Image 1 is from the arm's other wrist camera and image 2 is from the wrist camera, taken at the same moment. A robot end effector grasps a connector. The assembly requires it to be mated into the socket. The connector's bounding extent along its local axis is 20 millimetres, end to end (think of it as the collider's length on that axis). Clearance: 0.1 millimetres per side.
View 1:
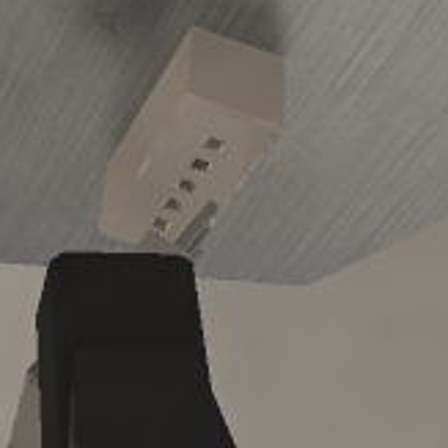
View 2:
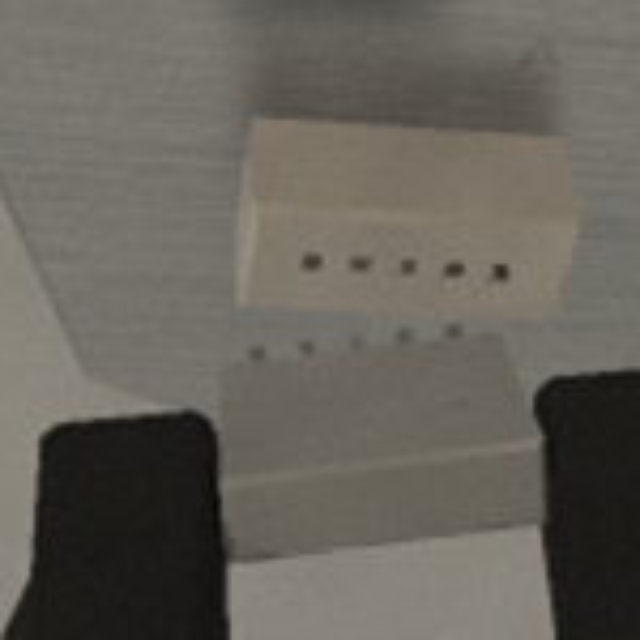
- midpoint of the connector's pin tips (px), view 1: [197, 251]
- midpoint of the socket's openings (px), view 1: [186, 185]
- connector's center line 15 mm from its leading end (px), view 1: [77, 398]
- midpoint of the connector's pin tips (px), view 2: [355, 342]
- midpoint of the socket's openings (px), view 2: [408, 269]
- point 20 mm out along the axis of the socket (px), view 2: [442, 613]
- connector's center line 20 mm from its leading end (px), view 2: [387, 504]
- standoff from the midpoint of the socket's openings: 3 mm
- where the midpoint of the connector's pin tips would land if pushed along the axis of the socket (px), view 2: [352, 296]
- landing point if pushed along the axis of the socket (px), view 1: [199, 215]

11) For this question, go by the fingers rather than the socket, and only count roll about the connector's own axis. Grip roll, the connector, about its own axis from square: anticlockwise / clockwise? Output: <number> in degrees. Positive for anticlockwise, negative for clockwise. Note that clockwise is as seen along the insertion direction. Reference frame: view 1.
+1

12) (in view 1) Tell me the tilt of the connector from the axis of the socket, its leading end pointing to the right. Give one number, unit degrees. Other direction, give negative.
+28

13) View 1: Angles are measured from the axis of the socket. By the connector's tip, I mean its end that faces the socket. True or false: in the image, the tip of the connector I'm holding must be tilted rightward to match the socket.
False

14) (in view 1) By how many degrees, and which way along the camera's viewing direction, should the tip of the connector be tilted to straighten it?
8° toward the camera

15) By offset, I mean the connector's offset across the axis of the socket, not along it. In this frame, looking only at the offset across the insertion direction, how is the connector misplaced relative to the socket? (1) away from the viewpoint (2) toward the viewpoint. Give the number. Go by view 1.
1

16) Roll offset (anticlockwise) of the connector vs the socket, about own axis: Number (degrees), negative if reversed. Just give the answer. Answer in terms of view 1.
+11

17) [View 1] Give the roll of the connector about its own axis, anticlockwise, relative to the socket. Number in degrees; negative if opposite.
+11

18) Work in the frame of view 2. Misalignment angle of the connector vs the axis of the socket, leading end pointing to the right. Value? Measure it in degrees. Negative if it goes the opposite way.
-3

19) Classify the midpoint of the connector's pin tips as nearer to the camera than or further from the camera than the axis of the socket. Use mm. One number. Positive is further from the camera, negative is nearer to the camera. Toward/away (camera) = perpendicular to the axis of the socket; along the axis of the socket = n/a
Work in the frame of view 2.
+2
